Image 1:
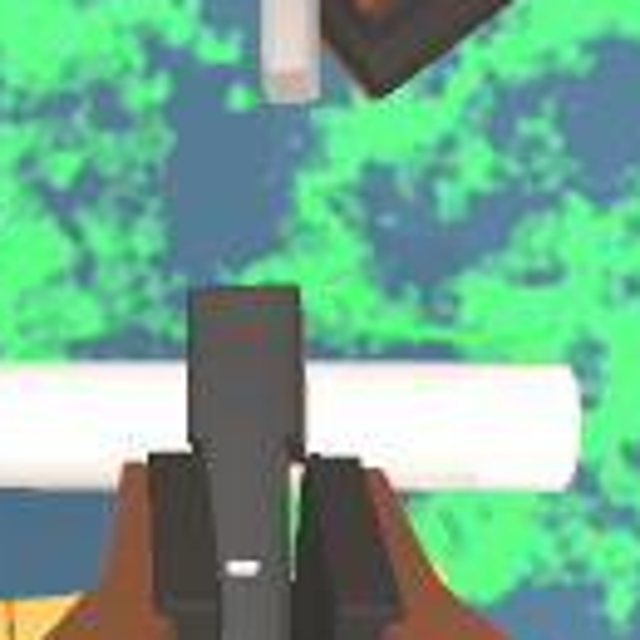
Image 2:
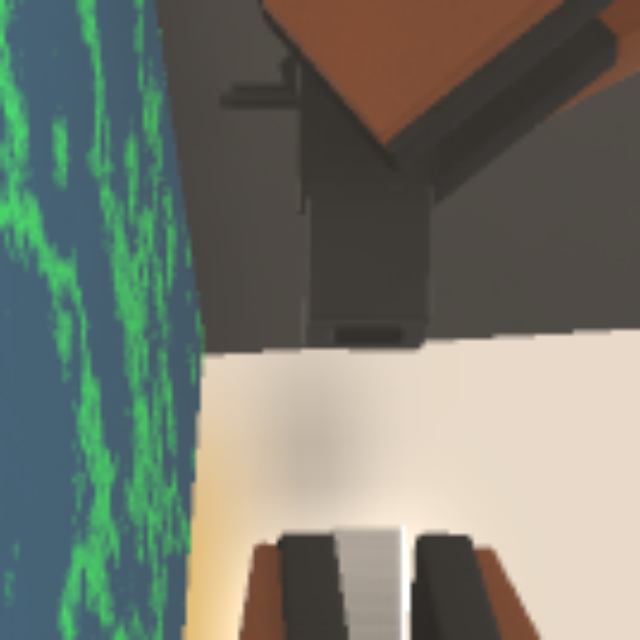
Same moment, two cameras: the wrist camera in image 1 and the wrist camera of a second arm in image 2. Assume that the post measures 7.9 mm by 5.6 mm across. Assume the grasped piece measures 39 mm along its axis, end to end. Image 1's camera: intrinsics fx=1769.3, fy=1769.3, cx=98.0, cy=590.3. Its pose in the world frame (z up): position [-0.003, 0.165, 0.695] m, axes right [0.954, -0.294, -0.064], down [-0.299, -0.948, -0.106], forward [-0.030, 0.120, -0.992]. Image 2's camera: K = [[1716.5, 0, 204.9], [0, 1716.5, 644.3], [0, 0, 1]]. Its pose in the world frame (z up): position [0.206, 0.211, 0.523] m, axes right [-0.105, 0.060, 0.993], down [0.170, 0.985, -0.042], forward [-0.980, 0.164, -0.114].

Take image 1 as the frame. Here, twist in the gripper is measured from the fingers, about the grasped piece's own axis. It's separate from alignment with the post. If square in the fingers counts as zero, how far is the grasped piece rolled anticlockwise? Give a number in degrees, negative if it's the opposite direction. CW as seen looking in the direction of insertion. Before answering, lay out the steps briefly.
Across its leading end, its midline runs from [193, 307] to [303, 302]
Square in the fingers, that would run from [193, 304] to [302, 305]
So it's rolled about 10° anticlockwise
Answer: 10
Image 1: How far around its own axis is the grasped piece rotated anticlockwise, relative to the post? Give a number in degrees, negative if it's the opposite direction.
-1
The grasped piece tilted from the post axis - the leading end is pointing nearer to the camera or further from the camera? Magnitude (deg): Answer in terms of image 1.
0 degrees
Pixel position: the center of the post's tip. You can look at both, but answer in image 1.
[291, 86]
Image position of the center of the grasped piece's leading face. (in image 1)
[248, 304]
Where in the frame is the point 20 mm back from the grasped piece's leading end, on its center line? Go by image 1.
[249, 500]
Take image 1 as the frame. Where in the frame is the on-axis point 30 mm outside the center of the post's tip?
[294, 372]
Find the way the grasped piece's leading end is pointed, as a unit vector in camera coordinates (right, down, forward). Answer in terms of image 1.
[0.01, -0.99, 0.14]
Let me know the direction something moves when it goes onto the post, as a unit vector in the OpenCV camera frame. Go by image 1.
[0.01, -0.99, 0.14]
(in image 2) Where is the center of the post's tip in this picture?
[367, 532]
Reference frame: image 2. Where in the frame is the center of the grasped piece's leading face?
[366, 335]
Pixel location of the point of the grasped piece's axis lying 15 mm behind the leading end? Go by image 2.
[366, 204]
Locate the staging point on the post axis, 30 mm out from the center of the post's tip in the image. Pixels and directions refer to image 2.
[367, 258]
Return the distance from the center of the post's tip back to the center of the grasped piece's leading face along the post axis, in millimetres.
22.9
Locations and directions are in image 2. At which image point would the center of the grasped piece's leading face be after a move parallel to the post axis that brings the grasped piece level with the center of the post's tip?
[366, 541]
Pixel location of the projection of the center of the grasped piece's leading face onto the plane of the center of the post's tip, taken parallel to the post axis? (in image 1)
[246, 88]
